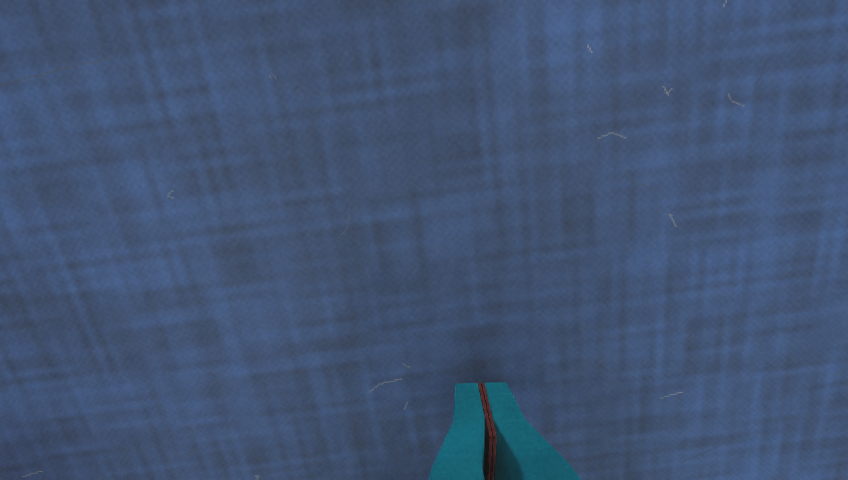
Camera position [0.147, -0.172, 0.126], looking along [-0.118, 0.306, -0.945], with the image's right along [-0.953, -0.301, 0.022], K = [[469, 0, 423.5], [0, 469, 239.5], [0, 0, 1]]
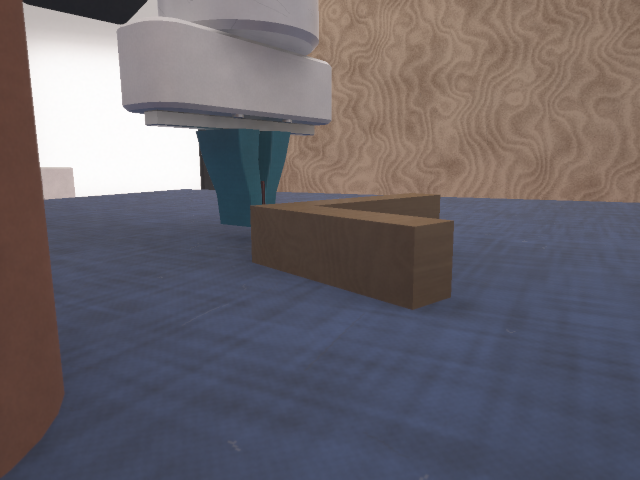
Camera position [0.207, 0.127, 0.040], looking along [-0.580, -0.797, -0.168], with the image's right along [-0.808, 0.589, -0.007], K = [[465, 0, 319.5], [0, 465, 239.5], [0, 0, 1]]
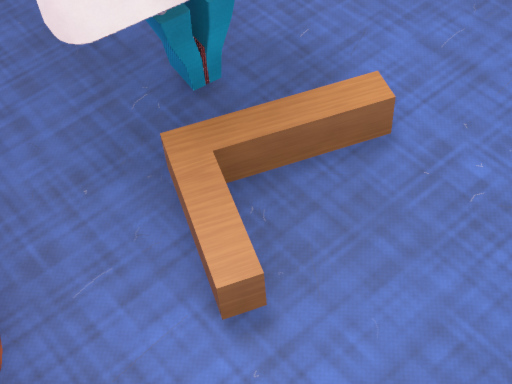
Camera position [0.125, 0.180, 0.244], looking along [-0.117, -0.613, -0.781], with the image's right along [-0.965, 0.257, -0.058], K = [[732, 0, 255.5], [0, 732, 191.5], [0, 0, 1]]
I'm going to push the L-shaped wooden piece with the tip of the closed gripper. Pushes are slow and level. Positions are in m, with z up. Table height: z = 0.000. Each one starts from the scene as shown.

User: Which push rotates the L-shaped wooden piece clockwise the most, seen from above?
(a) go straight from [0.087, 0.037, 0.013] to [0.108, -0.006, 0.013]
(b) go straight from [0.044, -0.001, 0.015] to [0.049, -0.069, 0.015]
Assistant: (a)
